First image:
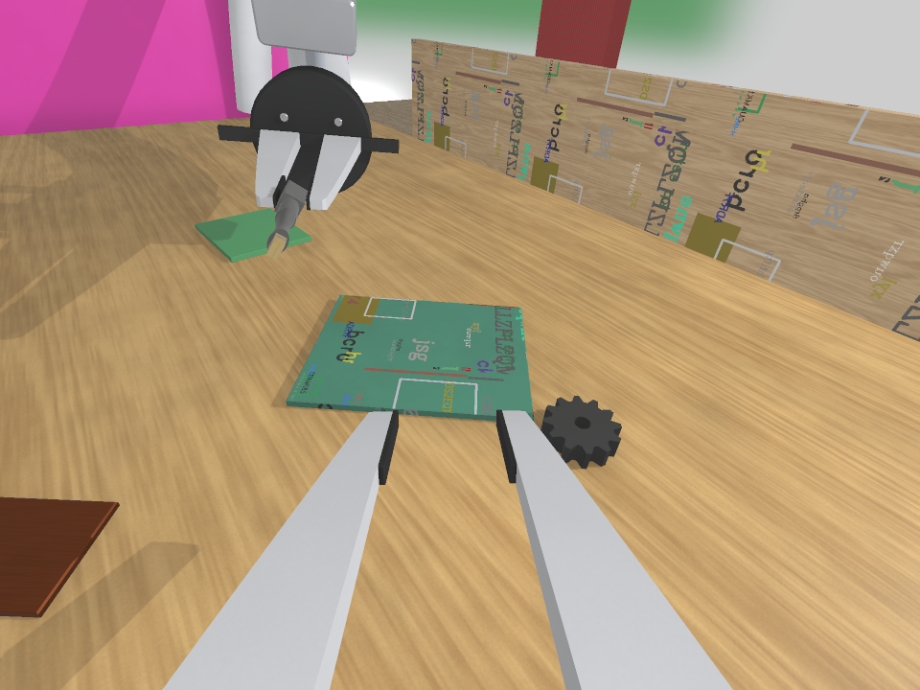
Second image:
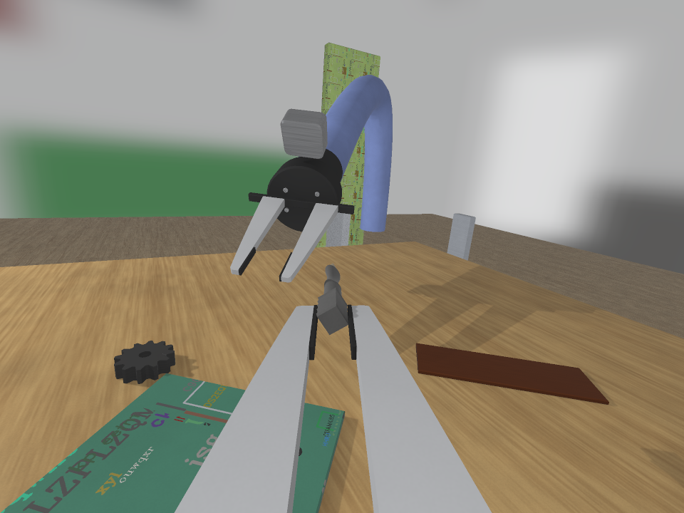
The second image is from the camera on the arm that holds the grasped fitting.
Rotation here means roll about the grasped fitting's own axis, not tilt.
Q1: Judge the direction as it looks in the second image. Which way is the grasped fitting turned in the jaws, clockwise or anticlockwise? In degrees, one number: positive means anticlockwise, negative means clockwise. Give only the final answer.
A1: +31
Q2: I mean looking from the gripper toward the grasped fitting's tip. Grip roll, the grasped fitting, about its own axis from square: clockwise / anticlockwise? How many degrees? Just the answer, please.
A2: anticlockwise, 31 degrees
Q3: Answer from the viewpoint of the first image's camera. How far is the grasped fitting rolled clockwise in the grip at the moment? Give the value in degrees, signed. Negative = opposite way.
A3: +31
